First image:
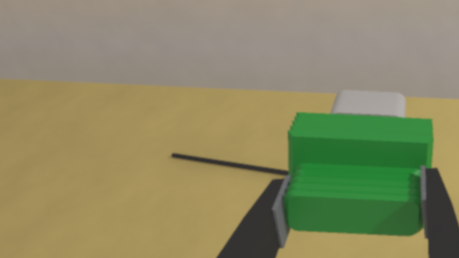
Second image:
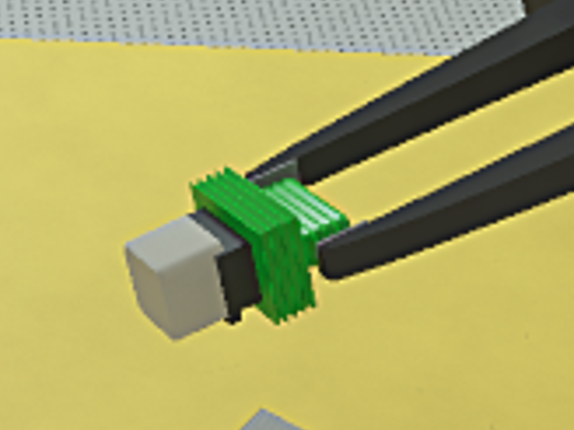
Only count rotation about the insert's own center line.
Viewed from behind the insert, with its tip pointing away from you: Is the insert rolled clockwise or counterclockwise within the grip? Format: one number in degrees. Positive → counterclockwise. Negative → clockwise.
-8
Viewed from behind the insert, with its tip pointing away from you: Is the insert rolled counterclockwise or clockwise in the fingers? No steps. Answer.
clockwise
